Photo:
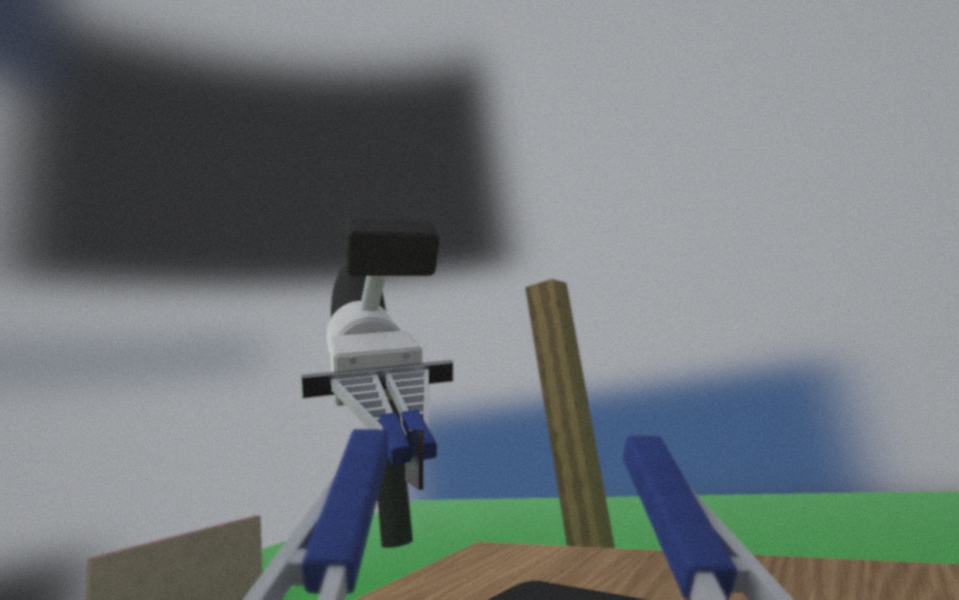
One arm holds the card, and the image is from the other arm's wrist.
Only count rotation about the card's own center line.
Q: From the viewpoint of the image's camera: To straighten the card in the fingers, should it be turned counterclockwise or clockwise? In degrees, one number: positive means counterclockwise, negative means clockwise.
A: 6
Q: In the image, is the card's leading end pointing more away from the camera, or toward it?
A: Toward
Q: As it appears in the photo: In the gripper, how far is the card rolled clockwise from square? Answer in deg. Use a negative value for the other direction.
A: 6
